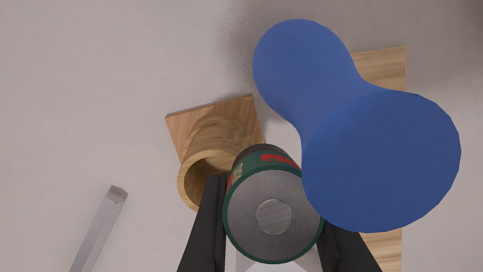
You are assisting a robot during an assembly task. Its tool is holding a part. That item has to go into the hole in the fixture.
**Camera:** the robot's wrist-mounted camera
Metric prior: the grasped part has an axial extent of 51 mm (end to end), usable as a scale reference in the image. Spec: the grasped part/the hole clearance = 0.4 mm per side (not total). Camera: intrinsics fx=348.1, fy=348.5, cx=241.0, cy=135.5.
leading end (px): (263, 175)
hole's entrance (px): (214, 184)
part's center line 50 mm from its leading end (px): (273, 215)
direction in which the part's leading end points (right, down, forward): [0.01, -0.09, 1.00]
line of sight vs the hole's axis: 30 degrees
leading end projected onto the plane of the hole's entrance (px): (262, 164)
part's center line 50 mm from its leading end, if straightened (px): (274, 266)

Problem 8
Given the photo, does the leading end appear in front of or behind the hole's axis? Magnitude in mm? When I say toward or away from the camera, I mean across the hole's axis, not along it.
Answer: in front, 10 mm

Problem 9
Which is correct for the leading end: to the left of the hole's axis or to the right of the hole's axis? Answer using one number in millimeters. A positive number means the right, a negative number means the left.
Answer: +20

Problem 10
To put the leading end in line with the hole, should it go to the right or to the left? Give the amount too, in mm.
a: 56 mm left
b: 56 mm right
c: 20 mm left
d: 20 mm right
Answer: c

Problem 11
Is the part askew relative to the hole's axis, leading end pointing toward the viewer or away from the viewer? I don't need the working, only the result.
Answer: away

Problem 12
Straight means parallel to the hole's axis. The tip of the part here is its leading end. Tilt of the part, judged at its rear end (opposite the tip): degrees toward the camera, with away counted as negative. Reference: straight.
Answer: 16°
